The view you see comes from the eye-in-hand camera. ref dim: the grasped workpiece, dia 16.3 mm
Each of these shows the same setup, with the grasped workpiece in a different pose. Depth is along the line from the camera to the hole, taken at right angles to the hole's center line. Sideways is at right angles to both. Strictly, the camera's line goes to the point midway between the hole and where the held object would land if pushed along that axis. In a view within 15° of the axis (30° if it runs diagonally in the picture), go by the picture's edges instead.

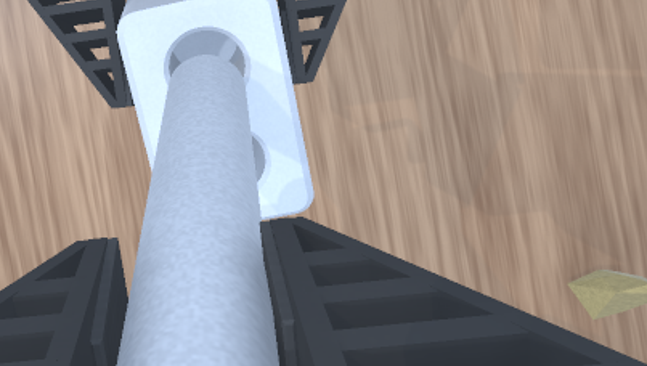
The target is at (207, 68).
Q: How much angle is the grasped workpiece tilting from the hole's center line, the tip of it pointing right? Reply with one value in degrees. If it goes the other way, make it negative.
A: 3
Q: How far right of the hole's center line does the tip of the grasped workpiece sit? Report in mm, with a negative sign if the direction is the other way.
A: -1
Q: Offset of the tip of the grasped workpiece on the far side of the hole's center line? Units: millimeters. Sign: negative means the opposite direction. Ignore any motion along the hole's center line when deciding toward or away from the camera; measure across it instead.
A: 2

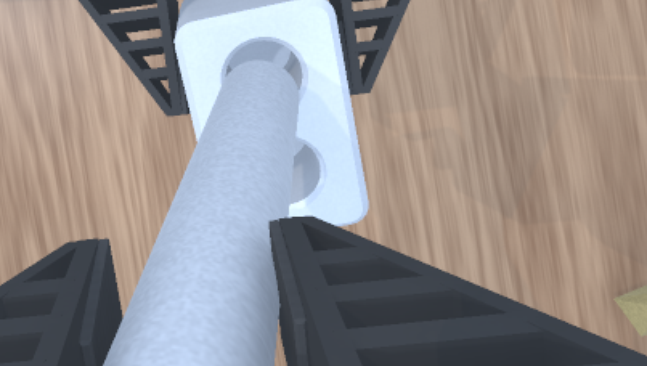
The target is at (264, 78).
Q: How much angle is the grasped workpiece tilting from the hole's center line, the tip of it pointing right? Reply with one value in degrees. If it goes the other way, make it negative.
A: 9
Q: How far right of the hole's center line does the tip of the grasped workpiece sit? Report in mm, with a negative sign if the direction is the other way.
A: -2

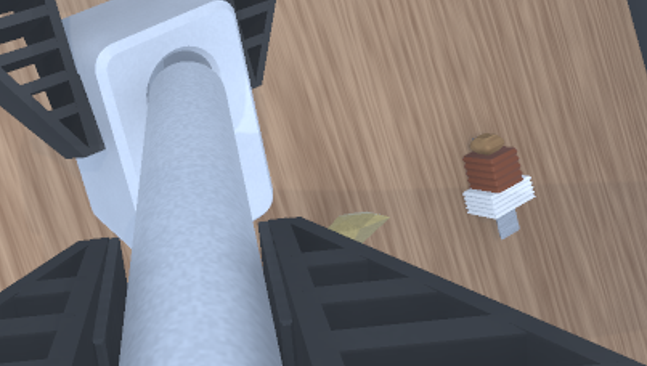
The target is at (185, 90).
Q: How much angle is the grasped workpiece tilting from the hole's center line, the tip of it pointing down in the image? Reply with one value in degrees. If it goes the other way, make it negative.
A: -18
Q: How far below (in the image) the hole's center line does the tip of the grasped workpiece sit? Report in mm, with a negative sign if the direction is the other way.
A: 1
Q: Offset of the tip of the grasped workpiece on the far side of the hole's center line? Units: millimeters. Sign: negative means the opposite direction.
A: -2

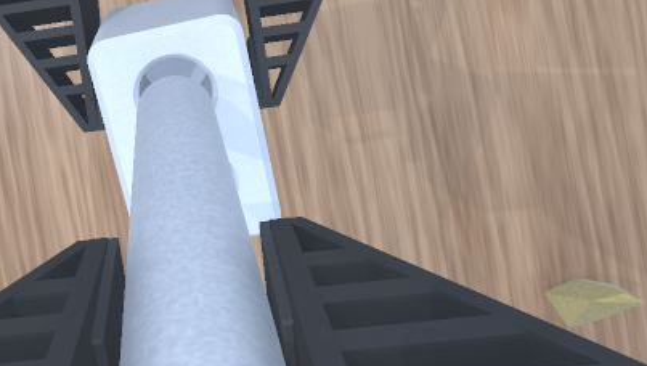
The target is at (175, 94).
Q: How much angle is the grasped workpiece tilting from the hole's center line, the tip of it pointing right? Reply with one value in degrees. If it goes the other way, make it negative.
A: -2
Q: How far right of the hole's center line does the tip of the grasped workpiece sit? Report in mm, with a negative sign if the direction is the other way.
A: 0
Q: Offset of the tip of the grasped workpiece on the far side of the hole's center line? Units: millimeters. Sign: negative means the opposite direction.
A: 0

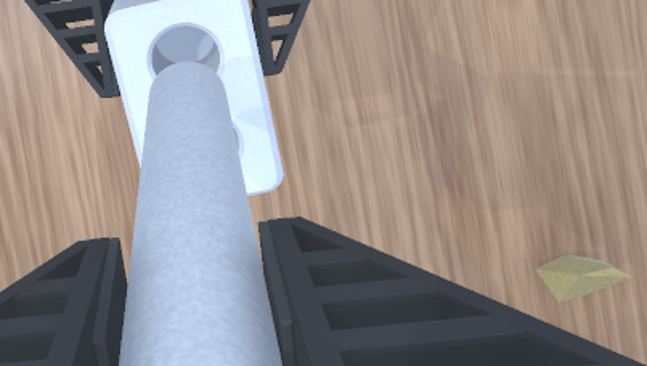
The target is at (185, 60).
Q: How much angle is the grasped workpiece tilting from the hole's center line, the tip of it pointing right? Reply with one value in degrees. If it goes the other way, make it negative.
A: 0
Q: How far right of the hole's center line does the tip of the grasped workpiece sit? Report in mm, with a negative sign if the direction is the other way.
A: 0
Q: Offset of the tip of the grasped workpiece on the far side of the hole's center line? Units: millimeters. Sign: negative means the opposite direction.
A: 0

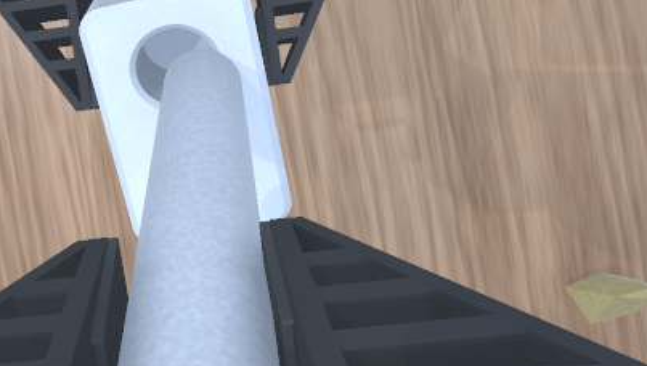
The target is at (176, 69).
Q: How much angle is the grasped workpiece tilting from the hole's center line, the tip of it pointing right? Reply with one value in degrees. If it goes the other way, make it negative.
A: 2
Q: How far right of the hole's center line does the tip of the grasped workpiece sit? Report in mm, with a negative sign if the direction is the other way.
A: 5
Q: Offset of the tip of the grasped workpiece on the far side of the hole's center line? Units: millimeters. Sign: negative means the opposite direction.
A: 4

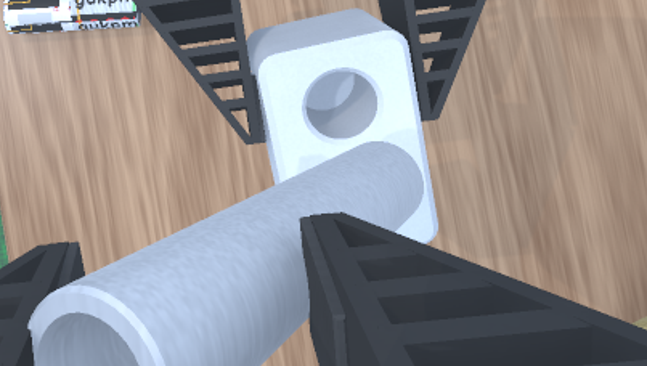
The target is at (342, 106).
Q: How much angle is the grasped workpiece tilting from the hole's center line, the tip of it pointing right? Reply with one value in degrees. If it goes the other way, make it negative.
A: 31
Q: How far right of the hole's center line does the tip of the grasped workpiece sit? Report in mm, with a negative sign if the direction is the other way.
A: 1
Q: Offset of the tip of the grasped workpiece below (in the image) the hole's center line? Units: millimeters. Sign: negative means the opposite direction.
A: 6

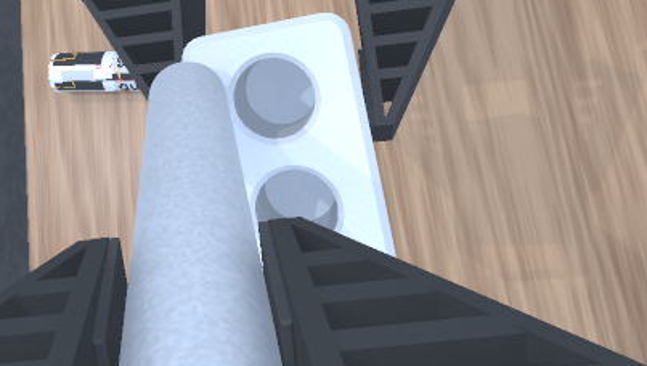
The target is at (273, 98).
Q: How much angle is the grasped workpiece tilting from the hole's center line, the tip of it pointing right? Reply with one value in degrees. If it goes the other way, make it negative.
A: -12
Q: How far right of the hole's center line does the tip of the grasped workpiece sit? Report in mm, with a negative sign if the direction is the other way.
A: -17
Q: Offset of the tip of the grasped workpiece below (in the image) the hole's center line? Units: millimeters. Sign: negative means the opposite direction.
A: 0
